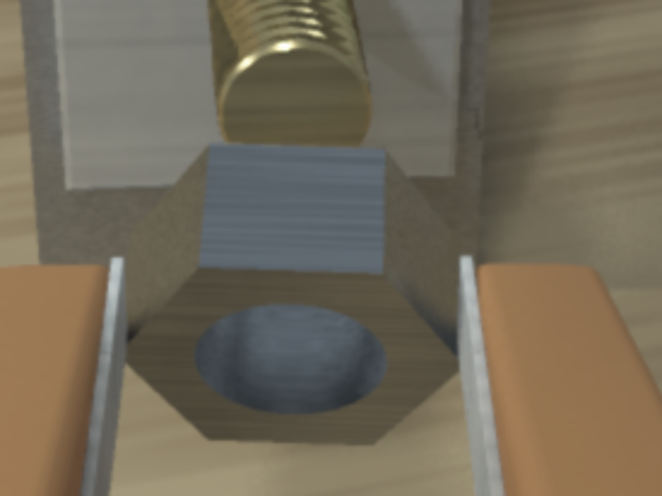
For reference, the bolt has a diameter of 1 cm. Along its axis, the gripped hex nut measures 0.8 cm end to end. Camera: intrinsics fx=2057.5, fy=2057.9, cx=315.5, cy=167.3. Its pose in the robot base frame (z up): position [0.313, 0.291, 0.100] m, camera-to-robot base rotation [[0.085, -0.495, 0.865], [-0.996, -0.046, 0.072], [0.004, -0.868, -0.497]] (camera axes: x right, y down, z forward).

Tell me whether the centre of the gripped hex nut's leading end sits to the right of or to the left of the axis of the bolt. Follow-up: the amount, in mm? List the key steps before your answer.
Leading end at (296, 235), bolt at (295, 113)
Gap along the axis ≈ 14.3 mm
Pushed straight on, it lands at (281, 113)
Its miss has a component of 13.9 px to the left
Scale that way ≈ 16.17 px/mm
Offset = 13.9 / 16.17 = 0.9 mm
Answer: 0.9 mm left
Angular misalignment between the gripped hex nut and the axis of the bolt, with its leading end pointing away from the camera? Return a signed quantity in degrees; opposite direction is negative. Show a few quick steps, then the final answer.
If it were straight, the gripped hex nut would be seen about 32° from end-on
It's seen about 52° from end-on
Its tail end leans 52 - 32 = 20° further from the camera, so its leading end points nearer to the camera
Answer: -20
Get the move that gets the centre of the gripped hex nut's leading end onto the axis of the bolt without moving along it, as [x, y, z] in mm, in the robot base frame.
[0.1, -0.9, 0.0]
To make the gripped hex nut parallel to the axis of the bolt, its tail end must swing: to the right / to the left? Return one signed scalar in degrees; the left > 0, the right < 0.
-8
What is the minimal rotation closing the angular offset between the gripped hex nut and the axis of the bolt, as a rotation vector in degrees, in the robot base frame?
[-3, 20, 6]
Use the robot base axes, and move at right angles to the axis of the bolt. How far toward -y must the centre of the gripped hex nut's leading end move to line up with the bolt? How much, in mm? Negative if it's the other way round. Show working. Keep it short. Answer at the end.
Move to the right ≈ 0.9 mm, along [0.16, -0.98, 0.11]
Move further from the camera ≈ 0.1 mm, along [0.02, -0.11, -0.99]
y: 0.9 × -0.98 + 0.1 × -0.11 = -0.9 mm
Answer: 0.9
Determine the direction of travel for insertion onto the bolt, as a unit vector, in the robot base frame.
[0.99, 0.16, 0.00]
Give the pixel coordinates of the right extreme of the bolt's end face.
(372, 103)
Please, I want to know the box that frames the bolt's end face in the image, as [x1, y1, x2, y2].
[218, 44, 371, 180]
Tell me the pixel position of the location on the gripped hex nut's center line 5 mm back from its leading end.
(293, 308)
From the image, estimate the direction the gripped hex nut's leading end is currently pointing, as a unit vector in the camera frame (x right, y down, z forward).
[0.03, -0.76, 0.64]
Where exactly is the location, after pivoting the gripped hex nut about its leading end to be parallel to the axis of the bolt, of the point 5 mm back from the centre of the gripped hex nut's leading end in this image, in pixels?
(302, 284)
